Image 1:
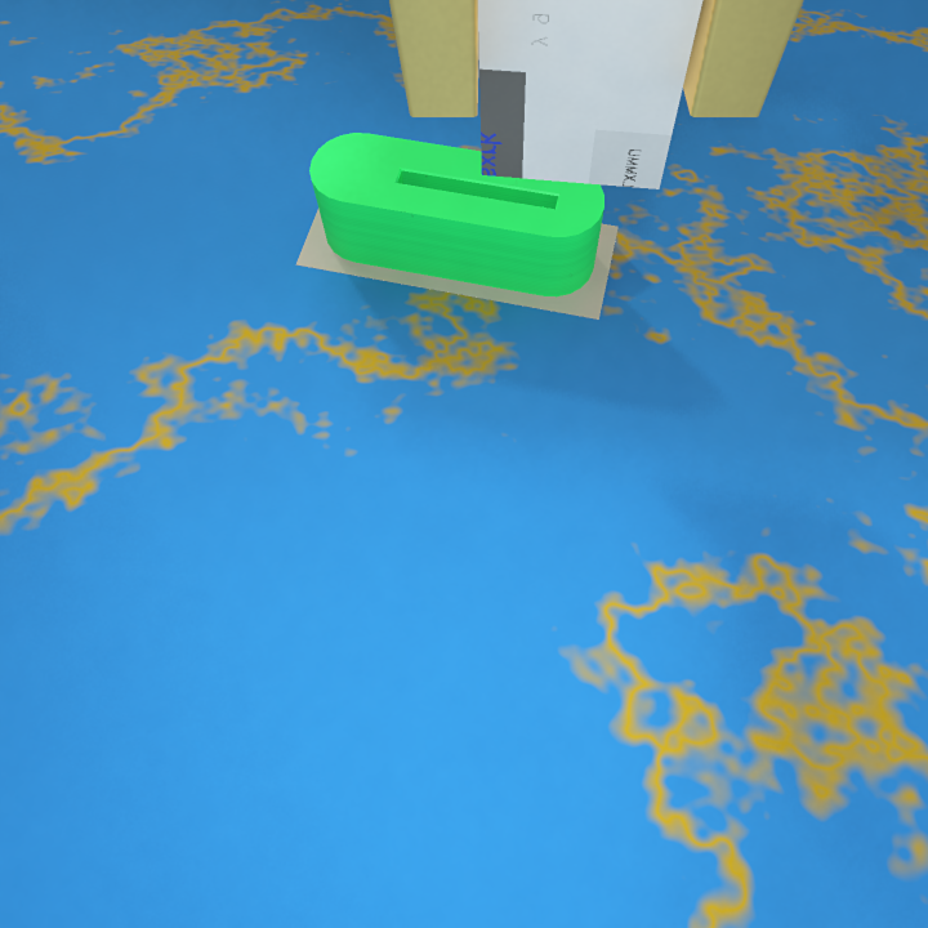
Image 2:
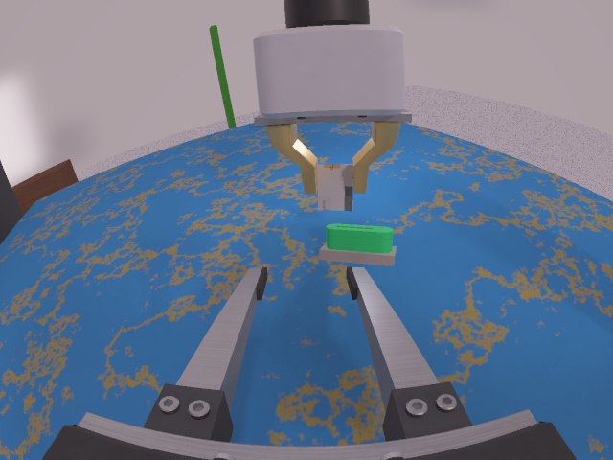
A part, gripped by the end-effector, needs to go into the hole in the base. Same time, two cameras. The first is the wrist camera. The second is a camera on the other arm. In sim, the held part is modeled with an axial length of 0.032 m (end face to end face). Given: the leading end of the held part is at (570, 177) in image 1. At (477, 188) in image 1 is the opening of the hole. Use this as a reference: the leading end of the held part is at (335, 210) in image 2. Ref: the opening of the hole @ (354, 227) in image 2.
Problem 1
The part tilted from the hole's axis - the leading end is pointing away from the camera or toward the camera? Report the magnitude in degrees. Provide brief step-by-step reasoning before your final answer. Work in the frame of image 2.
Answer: If it were straight, the part would be seen about 78° from end-on
It's seen about 77° from end-on
Its rear end leans 78 - 77 = 1° toward the camera, so its leading end points away from the camera
Answer: away, 1°
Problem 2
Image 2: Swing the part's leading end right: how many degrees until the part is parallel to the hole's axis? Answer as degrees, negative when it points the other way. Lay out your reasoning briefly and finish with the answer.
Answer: Leading end at (335, 210)
30 mm back along its center line: (335, 166)
If it were straight, that would be at (334, 166)
The difference has a component of 0.4 px right
At about 1.49 px/mm, that's 0.4 / 1.49 = 0.3 mm
Its rear end leans asin(0.3 / 30) = 1° that way, so its leading end points left
Answer: 1
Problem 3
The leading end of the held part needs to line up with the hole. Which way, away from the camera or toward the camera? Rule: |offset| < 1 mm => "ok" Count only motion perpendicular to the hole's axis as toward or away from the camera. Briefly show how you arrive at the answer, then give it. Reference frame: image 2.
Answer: Image 2: leading end at (335, 210), hole at (354, 227)
Image 1: leading end at (570, 177), hole at (477, 188)
Let g be the gap along the axis, d the offset away from image 2's camera, and s the offset to the right in image 2
s ≈ -12.9 mm
In image 2 it looks 11.8 mm out along the axis: 0.96 g + 0.27 d + 0.01 s = 11.8
In image 1 it looks 1.1 mm out along the axis: 0.68 g - 0.73 d + 0.02 s = 1.1
Solving: g = 10.3 mm, d = 7.7 mm
Answer: toward
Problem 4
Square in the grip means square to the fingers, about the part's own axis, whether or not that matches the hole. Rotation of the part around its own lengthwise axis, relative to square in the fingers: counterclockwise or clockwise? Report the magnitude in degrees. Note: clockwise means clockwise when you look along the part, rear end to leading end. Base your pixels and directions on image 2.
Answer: clockwise, 7°
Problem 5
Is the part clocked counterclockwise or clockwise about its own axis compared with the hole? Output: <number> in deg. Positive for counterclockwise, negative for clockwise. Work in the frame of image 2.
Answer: 5
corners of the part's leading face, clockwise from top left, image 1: (483, 164), (659, 178), (658, 190), (481, 176)
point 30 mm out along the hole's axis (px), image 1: (474, 7)
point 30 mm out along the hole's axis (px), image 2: (354, 183)
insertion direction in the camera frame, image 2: [0.03, 0.96, 0.28]
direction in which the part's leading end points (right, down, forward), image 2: [0.02, 0.96, 0.29]
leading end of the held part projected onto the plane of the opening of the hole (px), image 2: (335, 224)
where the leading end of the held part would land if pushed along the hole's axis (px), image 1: (564, 228)
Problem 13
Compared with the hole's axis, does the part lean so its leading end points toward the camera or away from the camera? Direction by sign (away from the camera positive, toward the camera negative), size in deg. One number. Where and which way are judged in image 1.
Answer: -1
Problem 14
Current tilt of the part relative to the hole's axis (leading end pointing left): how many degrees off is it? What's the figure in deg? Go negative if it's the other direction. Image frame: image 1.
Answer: -1
